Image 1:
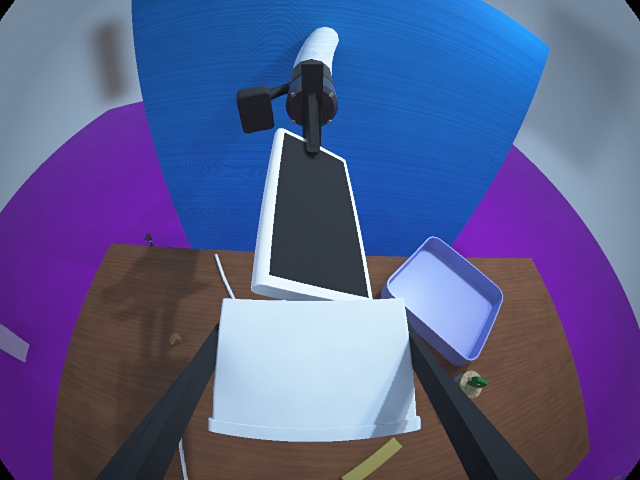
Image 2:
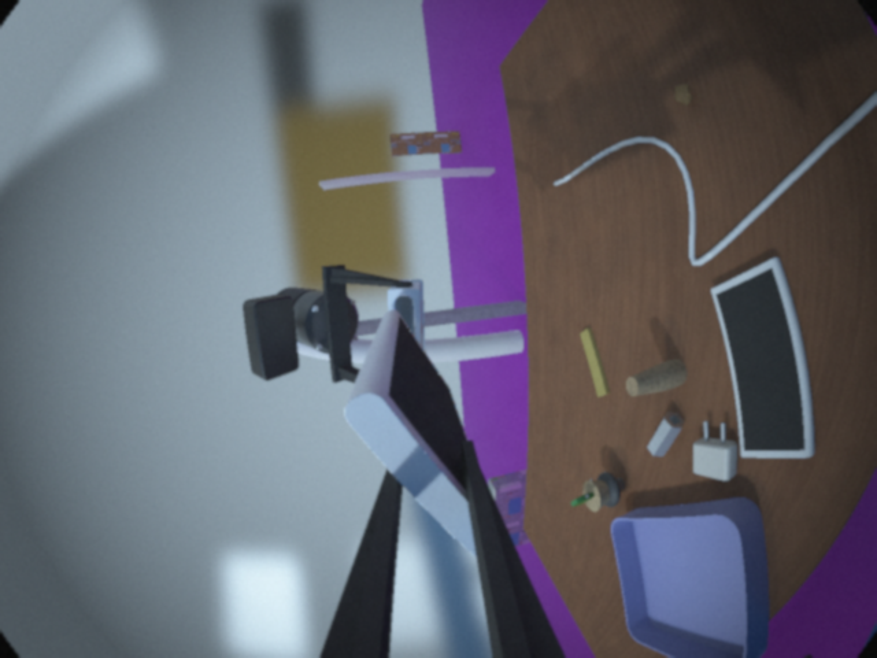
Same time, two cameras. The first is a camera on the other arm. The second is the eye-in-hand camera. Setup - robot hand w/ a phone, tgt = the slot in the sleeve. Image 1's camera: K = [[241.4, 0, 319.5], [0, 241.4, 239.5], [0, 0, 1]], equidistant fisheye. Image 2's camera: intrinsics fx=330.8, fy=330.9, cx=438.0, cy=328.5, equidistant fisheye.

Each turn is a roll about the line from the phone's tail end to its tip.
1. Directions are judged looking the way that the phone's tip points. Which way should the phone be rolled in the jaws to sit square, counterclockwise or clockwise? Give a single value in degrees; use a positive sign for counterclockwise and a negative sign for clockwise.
-32
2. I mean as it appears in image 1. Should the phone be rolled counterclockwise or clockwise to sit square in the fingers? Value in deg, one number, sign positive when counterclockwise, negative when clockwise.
32
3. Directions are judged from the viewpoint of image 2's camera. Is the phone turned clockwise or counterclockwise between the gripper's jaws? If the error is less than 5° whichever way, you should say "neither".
Counterclockwise
